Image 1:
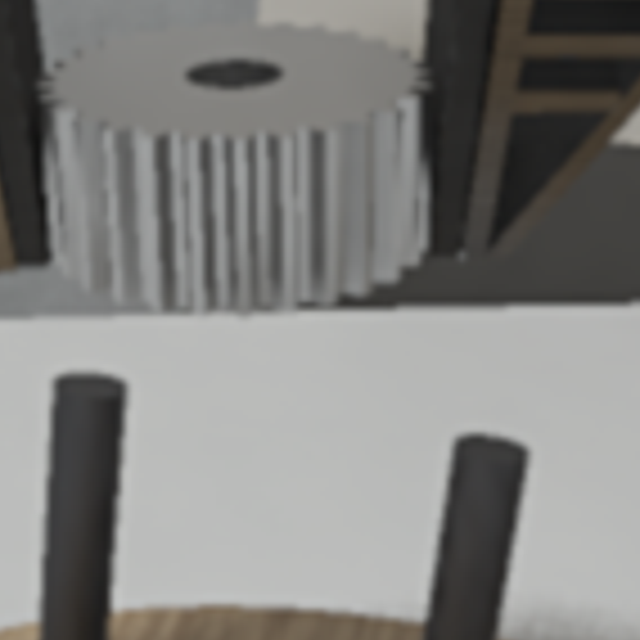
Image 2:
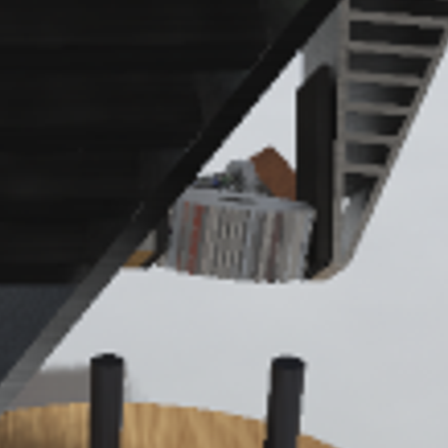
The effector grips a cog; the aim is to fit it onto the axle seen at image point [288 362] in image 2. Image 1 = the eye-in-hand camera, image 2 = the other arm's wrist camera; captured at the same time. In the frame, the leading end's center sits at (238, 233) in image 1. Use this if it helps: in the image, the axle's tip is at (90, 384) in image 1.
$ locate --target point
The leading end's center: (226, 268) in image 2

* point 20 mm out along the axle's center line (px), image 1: (113, 109)
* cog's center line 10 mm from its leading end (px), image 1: (234, 87)
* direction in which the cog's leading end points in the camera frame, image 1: [0.01, 0.88, 0.48]
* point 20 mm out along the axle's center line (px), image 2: (299, 243)
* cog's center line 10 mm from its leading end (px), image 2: (235, 205)
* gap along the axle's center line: 13.9 mm
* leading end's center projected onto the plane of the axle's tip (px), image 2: (220, 349)
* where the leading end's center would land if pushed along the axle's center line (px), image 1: (217, 432)
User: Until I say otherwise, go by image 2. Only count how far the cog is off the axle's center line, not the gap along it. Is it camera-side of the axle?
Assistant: No.
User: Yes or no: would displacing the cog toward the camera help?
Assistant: Yes
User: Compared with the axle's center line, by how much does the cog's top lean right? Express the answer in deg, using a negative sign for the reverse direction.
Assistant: +4
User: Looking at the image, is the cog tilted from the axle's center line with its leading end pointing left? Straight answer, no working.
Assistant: yes
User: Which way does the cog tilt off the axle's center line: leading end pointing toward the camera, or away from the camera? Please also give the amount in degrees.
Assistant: toward, 11 degrees
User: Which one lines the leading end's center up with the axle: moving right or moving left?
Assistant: right
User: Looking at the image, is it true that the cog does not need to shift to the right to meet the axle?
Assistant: No
